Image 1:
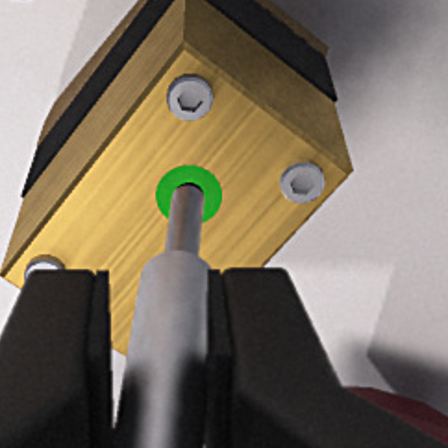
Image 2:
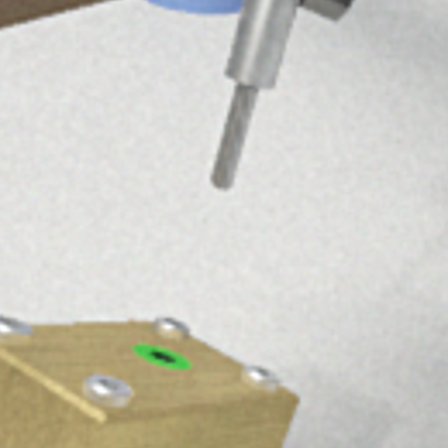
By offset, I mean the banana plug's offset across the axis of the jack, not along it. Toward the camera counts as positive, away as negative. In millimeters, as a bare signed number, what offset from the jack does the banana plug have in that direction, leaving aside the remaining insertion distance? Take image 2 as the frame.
-12.7

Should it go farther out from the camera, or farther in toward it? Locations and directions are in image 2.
Farther in toward the camera, 12.7 mm.

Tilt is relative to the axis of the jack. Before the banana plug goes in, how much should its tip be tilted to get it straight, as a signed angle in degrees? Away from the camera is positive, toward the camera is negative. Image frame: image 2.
-5.9°

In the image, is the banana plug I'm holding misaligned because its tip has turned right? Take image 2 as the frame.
Yes

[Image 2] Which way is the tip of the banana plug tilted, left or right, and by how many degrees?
Right, 2.9 degrees
